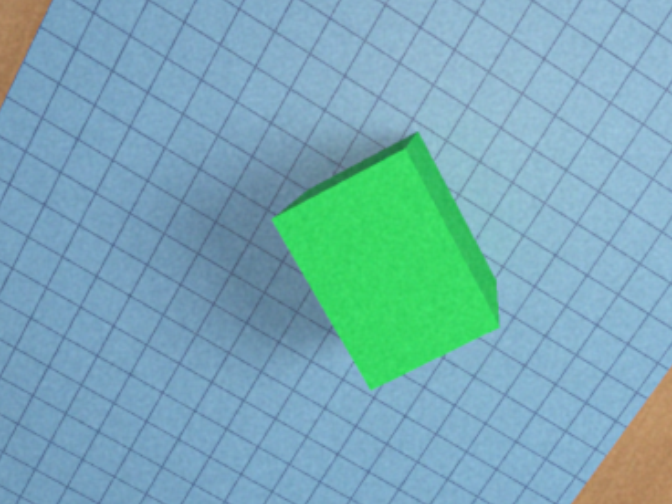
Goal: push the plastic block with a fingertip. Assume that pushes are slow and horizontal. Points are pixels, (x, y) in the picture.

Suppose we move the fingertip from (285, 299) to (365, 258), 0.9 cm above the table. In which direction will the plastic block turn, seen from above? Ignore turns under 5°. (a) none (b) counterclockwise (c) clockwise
a
